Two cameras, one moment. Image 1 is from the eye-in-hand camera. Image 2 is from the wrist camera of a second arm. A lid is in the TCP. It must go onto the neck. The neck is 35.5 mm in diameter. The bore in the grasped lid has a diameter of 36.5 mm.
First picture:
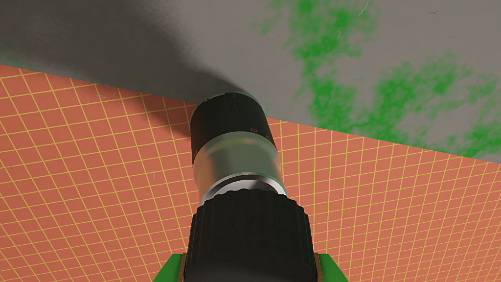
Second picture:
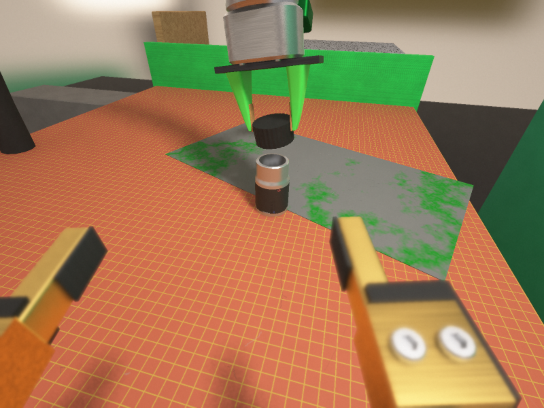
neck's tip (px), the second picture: [272, 160]
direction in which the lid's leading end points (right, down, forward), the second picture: [0.16, 0.78, 0.60]

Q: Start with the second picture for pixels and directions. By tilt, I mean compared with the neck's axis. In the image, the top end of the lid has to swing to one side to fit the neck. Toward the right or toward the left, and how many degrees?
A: Toward the right, 10°

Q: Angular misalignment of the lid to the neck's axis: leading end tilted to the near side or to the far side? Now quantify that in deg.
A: far side, 2°

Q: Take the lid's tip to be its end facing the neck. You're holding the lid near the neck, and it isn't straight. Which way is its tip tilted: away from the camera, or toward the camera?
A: away
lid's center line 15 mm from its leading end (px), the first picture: [250, 266]
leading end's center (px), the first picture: [250, 227]

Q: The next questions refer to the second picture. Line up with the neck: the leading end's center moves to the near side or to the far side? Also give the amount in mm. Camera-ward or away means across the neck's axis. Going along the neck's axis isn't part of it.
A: near side, 8.8 mm

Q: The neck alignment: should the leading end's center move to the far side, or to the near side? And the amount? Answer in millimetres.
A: near side, 8.8 mm
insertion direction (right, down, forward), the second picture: [-0.02, 0.81, 0.58]
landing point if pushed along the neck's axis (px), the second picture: [274, 156]
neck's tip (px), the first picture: [244, 207]
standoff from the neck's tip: 18.8 mm
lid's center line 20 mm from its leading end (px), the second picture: [272, 122]
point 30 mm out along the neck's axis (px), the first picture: [257, 270]
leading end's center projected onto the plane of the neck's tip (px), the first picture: [242, 190]
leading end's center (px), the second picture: [275, 140]

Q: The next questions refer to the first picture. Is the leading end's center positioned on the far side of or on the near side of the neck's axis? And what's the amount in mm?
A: near side, 9.0 mm

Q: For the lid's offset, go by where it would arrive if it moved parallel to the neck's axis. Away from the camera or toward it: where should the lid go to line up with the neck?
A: Away from it

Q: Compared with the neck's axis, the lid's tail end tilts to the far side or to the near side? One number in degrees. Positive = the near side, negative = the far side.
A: -4

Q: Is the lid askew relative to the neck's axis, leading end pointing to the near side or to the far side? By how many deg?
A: near side, 4°
